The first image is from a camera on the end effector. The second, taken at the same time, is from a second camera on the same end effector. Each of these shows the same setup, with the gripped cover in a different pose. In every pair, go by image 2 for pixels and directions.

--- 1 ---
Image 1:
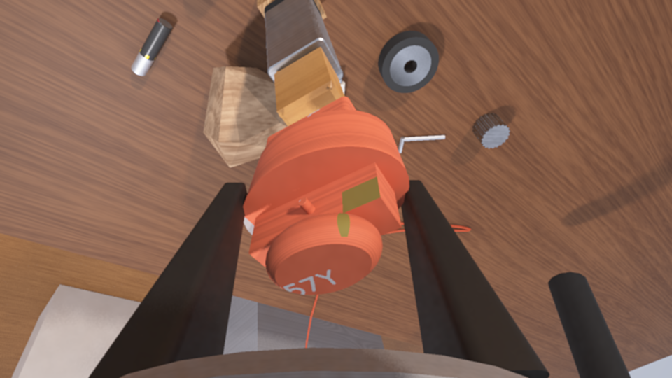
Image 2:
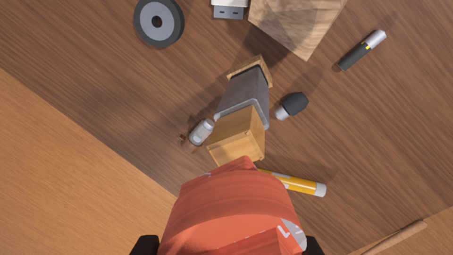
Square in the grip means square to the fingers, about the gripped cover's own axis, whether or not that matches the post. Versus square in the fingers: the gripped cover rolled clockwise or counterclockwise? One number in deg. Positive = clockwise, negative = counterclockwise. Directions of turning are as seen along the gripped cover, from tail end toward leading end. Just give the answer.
-30

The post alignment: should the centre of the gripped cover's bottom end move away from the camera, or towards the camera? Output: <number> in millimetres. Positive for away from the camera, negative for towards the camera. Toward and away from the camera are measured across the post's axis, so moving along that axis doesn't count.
-3

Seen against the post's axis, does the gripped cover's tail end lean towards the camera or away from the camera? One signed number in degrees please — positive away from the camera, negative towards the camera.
1

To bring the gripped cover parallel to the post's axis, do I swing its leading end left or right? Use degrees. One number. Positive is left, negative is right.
-8

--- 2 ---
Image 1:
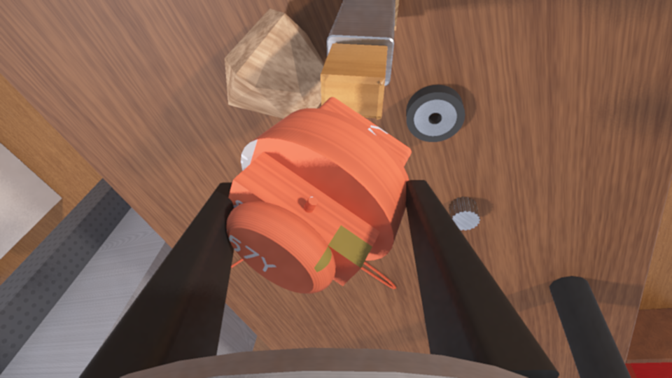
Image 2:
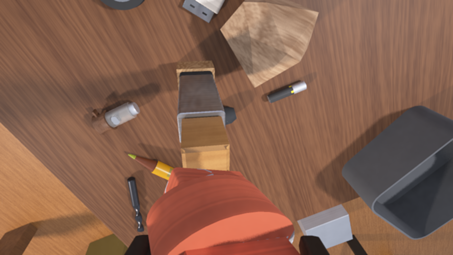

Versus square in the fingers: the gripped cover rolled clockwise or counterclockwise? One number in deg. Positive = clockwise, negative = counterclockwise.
24

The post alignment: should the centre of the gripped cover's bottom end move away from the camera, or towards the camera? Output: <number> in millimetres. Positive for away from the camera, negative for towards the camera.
4

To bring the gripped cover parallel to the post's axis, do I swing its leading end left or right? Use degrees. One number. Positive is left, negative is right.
-18
